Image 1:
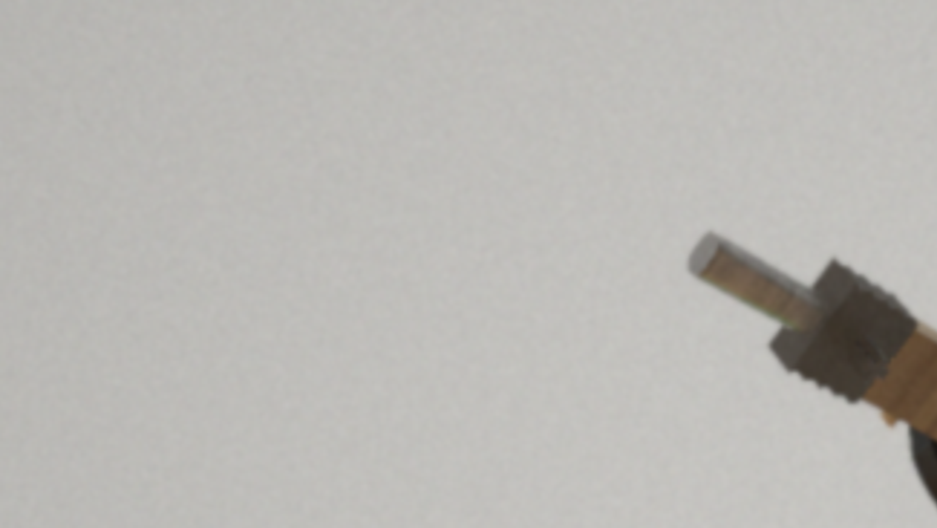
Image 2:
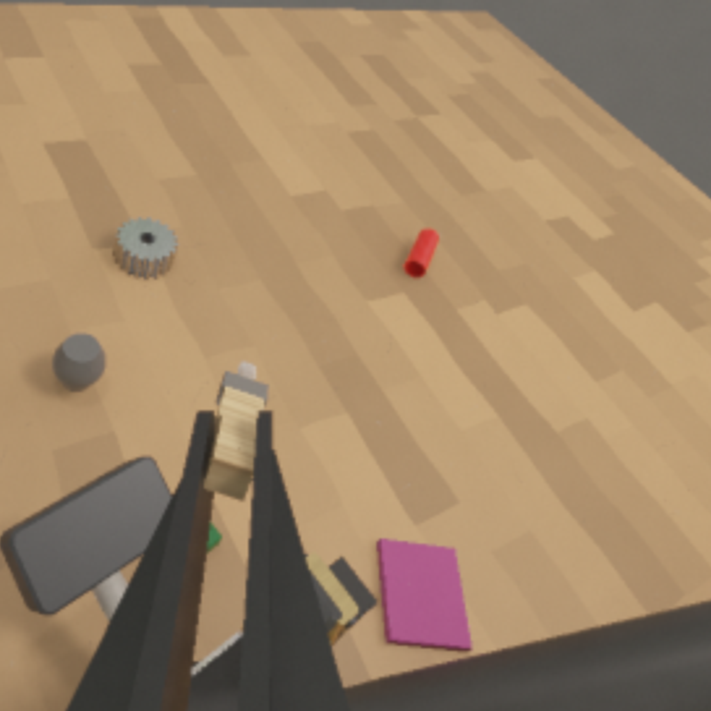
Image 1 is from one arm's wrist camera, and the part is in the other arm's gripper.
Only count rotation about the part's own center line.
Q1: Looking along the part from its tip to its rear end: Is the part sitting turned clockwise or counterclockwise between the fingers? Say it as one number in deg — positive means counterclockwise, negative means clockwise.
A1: 20
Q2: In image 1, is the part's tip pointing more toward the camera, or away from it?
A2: toward
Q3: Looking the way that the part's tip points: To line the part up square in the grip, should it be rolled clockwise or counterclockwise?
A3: counterclockwise
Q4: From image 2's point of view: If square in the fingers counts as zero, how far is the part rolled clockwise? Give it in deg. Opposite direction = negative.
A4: 20
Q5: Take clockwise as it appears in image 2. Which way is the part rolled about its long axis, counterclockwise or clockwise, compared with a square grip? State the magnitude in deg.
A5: clockwise, 20°
